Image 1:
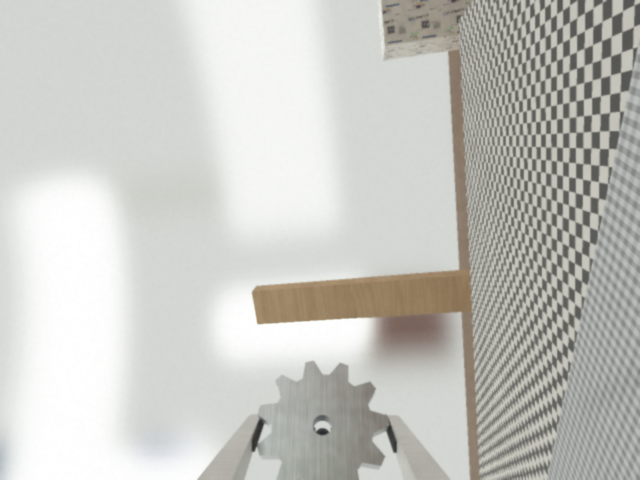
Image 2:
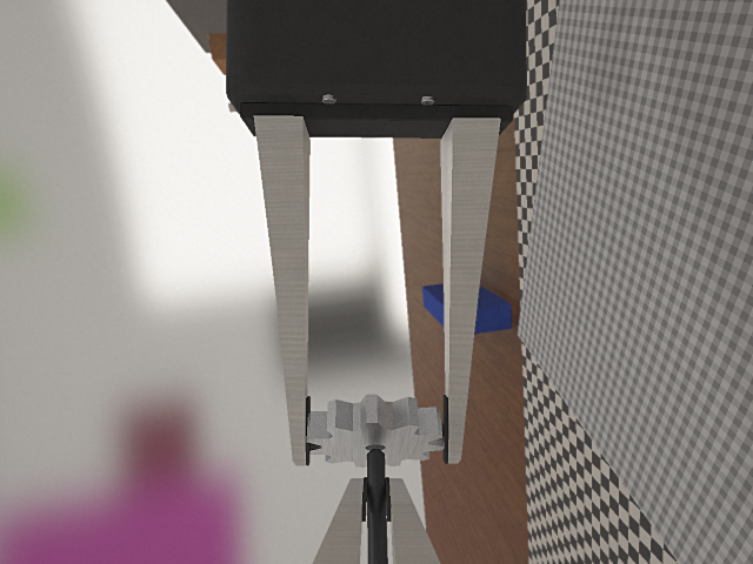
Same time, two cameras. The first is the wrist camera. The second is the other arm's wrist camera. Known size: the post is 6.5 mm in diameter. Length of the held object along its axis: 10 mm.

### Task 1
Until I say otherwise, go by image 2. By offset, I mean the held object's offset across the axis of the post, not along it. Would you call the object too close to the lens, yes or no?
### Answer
No
